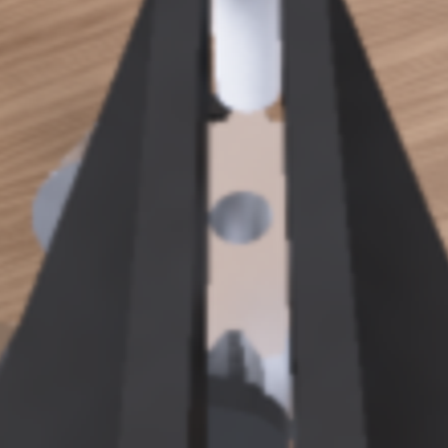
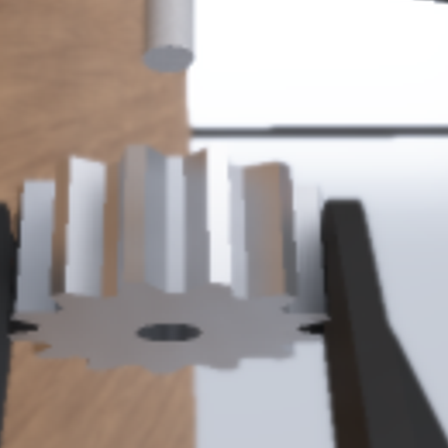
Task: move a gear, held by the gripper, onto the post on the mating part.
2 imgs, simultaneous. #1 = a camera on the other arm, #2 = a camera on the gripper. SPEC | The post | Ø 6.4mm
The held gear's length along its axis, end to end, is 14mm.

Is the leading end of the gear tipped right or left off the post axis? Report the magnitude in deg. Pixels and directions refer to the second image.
0 deg
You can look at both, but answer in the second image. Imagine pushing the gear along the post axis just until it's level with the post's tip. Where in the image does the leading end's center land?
(168, 53)
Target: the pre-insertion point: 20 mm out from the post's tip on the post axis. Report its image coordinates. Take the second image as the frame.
(169, 216)
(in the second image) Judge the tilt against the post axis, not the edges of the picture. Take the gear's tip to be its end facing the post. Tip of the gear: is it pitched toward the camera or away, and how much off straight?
Toward, 2°
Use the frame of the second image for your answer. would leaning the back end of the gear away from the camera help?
no
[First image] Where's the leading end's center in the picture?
(241, 217)
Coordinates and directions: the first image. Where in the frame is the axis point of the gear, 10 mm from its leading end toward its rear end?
(246, 278)
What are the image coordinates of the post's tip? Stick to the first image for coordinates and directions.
(249, 86)
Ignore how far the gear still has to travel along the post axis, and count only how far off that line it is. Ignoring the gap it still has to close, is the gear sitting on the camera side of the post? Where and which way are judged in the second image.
Yes
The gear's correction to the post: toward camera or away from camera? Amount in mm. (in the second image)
Away from camera, 1.3 mm.
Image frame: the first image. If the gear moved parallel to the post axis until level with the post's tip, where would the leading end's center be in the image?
(236, 86)
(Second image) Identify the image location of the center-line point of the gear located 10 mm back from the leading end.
(168, 296)
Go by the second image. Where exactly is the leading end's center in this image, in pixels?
(168, 207)
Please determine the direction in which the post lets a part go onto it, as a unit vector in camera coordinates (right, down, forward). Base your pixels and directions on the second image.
[-0.02, -0.84, 0.54]
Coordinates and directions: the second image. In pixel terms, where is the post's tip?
(169, 59)
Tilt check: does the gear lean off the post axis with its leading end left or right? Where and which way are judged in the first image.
left
